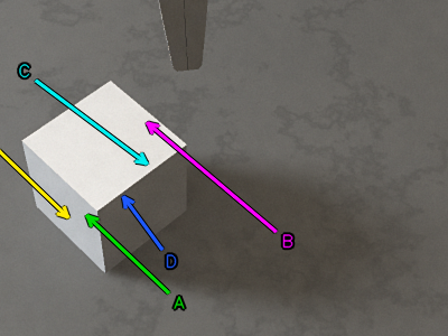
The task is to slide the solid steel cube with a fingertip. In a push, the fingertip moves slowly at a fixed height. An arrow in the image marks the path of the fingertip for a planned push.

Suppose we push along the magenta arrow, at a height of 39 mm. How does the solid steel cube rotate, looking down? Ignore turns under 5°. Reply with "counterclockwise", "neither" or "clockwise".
counterclockwise
